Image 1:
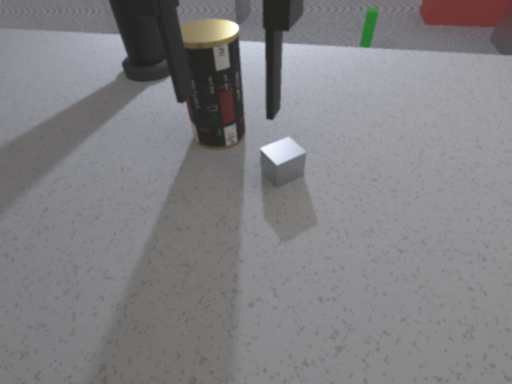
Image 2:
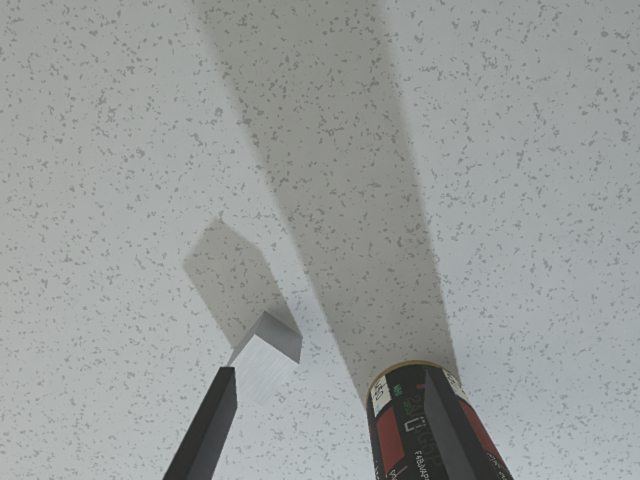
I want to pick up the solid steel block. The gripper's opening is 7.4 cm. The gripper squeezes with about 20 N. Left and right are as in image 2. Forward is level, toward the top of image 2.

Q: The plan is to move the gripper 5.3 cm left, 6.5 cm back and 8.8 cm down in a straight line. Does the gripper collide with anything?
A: No.
